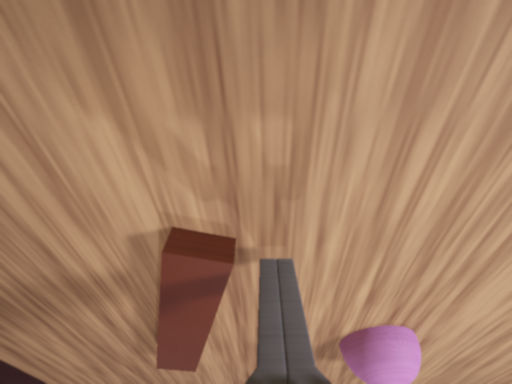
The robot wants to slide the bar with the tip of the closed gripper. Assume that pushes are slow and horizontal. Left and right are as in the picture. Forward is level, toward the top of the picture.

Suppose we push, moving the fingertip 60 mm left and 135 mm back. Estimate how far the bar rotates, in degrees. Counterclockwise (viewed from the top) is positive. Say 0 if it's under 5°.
0
